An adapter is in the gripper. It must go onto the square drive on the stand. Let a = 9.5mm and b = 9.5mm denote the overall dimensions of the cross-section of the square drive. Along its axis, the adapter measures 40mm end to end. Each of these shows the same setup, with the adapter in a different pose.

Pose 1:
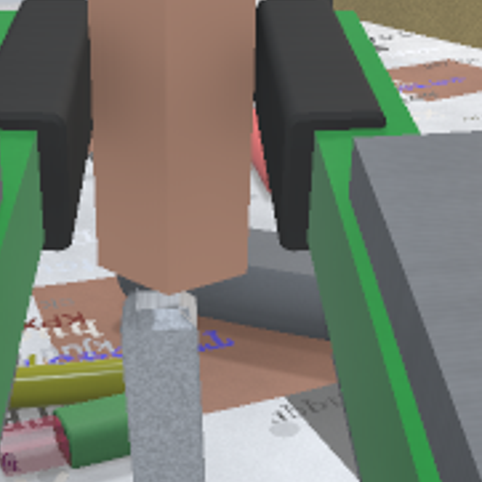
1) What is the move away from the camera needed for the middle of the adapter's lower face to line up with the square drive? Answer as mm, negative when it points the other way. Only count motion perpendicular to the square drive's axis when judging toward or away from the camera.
2.6
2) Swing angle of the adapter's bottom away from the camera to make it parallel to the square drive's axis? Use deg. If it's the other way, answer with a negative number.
-12
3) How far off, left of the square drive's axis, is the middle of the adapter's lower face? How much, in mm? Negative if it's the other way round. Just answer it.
-2.5
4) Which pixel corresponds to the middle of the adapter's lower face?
(175, 248)

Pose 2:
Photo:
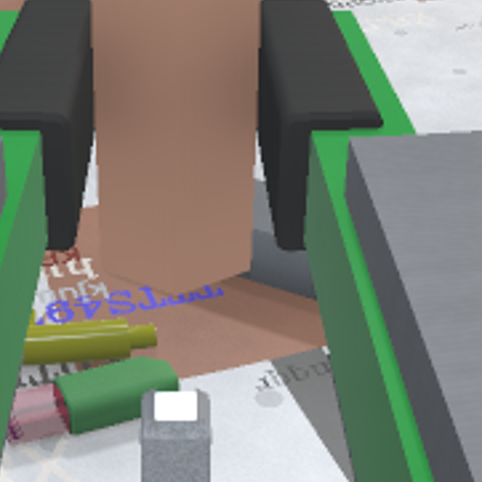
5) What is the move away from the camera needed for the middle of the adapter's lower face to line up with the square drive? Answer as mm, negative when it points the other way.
0.0
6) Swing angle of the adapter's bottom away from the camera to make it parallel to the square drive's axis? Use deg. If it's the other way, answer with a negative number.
0
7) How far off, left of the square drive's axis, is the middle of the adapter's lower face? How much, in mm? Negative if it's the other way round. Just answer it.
0.0
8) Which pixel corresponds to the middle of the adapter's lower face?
(175, 248)

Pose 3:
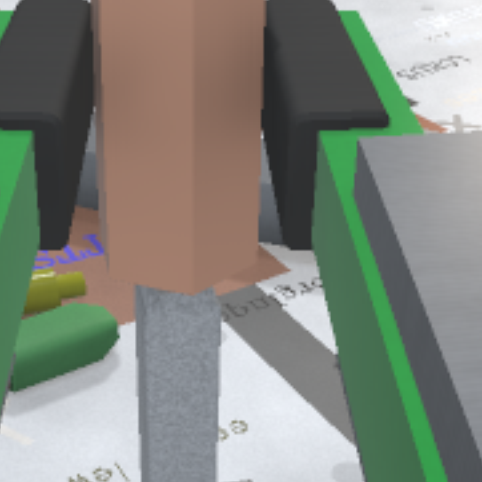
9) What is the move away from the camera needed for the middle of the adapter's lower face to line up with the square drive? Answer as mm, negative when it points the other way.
0.0
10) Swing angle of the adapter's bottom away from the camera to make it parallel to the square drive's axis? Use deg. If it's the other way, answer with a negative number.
0
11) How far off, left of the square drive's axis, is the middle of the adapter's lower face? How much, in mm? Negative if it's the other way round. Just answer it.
0.0
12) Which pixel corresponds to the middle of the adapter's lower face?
(176, 250)

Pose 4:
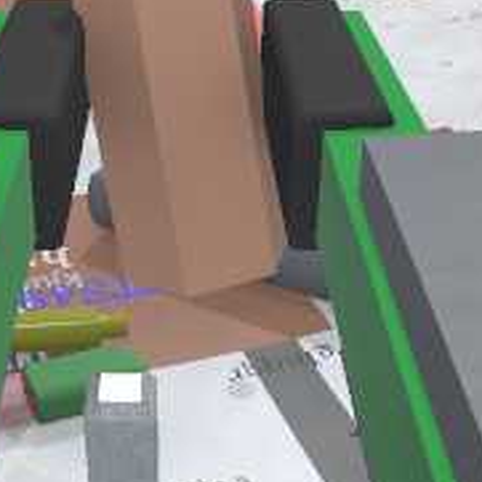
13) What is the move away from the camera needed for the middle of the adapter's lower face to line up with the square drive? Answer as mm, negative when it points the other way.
3.9
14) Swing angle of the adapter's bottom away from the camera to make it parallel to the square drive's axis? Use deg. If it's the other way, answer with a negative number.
12
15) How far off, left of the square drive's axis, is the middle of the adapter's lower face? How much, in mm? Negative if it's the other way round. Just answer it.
-11.1
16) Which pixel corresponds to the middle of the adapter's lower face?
(209, 261)

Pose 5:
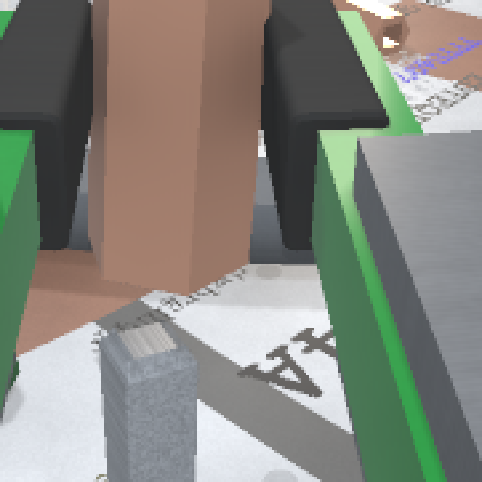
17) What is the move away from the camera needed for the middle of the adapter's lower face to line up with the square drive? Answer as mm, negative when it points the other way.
-5.8
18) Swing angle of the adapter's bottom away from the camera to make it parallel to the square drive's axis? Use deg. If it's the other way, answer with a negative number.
2
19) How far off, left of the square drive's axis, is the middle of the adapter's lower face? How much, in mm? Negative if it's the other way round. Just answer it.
-2.4
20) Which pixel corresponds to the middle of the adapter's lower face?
(166, 251)

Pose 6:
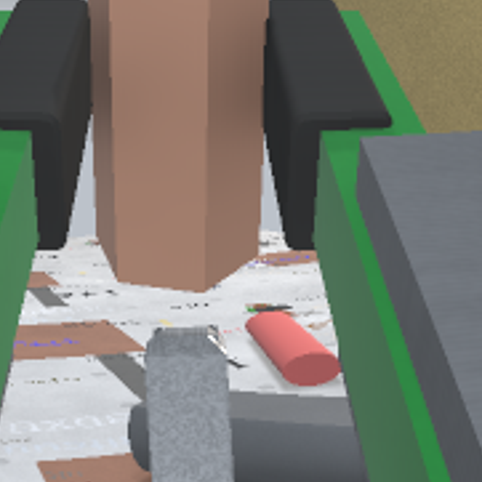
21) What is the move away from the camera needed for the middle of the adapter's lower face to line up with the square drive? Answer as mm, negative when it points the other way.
-2.7
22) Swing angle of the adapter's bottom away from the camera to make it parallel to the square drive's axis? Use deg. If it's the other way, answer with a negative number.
-28
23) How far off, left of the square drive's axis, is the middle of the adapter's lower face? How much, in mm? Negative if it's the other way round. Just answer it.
0.5
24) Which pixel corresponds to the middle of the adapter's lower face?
(176, 248)
